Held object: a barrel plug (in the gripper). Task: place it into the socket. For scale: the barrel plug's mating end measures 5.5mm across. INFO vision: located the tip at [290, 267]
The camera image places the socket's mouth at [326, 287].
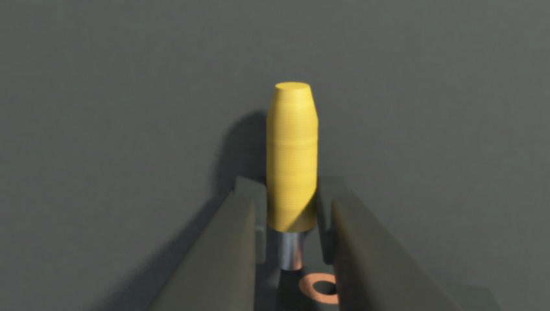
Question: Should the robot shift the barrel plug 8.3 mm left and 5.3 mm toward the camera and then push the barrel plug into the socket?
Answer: No. That move goes the wrong way. Tilt the barrel plug's tail end 7 degrees right, pivoting on its tip. Move the barrel plug 8.3 mm right and 5.3 mm toward the camera. Then push it straight in.

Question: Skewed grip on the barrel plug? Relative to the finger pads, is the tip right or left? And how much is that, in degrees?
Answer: 0 degrees
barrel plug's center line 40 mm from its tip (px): [292, 89]
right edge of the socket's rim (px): [340, 290]
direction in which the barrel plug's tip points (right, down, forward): [0.00, 0.95, 0.32]
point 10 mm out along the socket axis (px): [333, 245]
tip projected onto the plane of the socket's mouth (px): [290, 269]
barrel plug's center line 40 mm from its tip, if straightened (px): [316, 91]
